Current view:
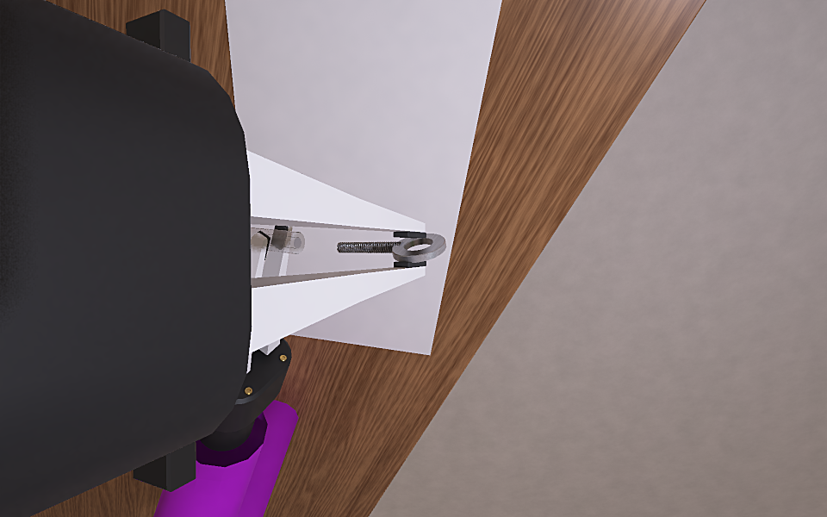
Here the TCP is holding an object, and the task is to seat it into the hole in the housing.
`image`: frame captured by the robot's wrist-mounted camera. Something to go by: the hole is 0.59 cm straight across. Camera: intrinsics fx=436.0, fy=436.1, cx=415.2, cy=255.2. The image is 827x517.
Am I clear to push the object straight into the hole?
No. Tilt the object's tail end 5 degrees toward the bottom of the picture, pivoting on its tip. Shift the object 15.8 mm away from the viewer. Then push it straight in.

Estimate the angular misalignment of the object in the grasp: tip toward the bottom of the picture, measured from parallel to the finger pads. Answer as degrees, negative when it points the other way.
0

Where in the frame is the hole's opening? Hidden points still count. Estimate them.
(297,243)

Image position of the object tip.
(339,247)

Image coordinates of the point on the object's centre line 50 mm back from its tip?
(442,247)

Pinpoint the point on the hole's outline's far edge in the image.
(301,243)

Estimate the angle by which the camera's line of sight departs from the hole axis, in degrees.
50 degrees

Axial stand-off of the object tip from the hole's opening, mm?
37.5 mm

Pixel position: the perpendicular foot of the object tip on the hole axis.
(358,249)

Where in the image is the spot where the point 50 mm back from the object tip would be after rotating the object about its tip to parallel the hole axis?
(442,258)

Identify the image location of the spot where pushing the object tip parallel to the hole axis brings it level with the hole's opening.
(276,240)
